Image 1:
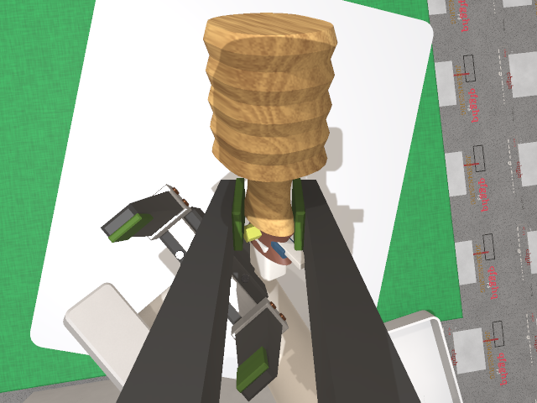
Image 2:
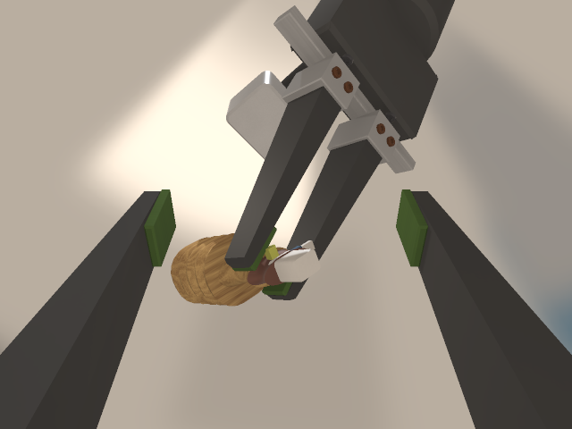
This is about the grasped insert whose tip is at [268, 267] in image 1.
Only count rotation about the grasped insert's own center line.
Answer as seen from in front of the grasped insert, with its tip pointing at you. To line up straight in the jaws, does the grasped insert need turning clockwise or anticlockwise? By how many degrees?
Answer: Anticlockwise, 31 degrees

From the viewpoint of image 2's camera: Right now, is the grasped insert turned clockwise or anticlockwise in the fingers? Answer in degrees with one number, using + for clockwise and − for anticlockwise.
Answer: 31
